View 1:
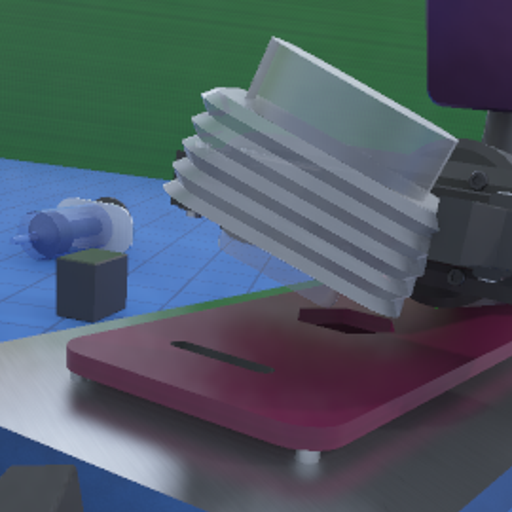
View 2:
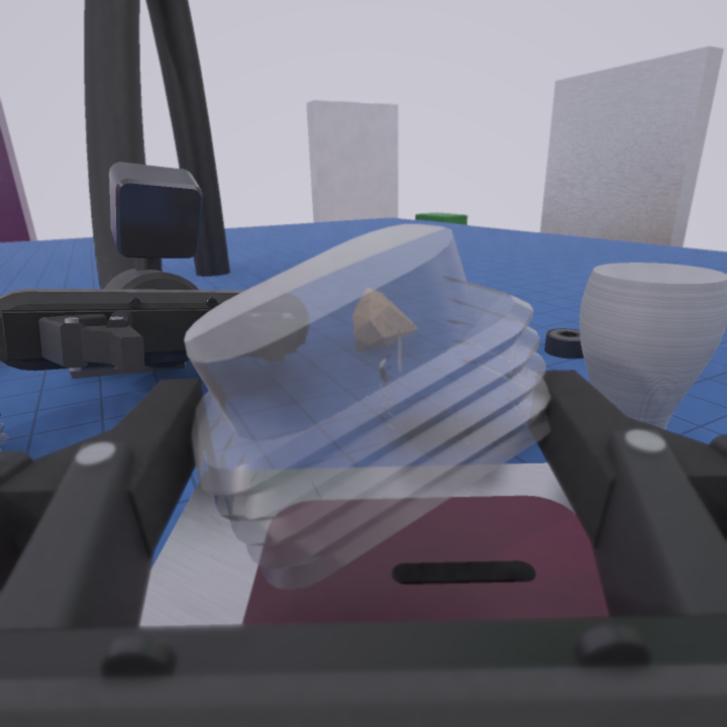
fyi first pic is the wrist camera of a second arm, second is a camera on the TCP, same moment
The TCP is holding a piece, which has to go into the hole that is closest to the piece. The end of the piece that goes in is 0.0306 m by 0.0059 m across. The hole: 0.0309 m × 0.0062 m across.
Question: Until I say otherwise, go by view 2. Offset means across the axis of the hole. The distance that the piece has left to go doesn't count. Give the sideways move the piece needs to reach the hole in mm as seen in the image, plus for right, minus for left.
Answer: +12.5 mm
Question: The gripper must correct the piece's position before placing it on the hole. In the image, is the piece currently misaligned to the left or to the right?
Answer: To the left
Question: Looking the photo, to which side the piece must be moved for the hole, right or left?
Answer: Right
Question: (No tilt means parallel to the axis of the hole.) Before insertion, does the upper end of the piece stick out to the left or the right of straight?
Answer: left
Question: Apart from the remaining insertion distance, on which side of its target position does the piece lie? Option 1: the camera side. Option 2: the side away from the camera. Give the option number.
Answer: 1
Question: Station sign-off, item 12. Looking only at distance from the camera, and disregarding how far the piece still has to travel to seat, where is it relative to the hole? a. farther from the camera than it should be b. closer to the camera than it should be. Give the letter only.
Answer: b
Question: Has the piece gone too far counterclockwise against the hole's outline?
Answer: Yes
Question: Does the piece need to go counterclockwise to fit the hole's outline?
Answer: No
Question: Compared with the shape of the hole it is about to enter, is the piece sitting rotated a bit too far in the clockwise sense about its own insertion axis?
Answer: No
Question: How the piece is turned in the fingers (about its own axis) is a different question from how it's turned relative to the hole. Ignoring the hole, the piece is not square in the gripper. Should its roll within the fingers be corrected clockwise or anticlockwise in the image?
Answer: Clockwise
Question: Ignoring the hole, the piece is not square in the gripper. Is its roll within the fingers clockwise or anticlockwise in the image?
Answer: Anticlockwise
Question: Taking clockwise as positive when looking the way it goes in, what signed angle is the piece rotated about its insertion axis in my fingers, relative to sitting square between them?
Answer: -23°
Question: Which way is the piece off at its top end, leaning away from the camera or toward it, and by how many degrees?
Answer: Toward the camera, 10°
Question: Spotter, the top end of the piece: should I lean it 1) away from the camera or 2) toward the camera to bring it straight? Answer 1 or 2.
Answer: 1
